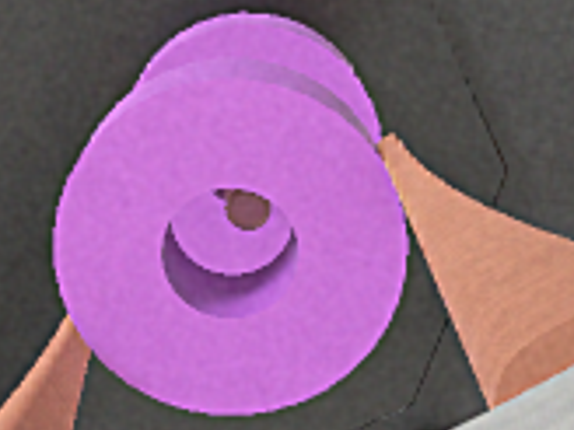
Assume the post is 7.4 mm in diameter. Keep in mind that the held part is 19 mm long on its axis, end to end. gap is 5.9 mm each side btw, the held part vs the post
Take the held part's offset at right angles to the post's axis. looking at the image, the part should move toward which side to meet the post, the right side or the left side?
the right side
